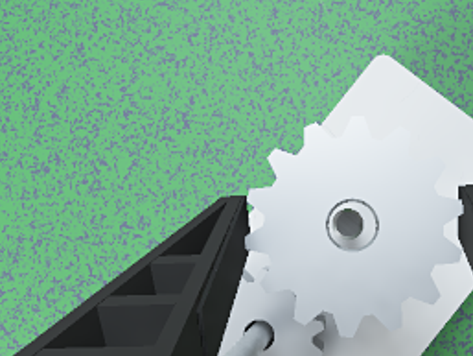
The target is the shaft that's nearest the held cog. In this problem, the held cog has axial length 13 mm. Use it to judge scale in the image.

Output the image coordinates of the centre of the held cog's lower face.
(352, 225)
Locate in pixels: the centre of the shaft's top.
(347, 224)
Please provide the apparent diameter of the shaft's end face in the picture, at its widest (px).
24
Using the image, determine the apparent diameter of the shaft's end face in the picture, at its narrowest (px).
24
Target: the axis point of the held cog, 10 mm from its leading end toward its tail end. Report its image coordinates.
(352, 225)
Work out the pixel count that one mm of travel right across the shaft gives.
4.9
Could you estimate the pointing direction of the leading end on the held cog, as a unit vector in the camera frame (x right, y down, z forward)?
[0.09, 0.07, 0.99]
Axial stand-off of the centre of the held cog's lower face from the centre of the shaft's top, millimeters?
Can't tell exactly when looking along the axis: probably 0 to 12 mm. A side view would settle it.
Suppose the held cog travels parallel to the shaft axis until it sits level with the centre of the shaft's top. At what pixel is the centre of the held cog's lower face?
(351, 225)
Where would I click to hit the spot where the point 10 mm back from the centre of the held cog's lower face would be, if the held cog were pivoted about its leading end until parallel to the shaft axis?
(353, 225)
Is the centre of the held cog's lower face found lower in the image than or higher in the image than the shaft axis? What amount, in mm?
0.3 mm lower
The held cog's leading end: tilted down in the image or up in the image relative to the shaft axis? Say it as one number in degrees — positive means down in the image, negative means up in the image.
0
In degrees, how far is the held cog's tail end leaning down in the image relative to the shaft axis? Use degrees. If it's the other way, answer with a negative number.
0
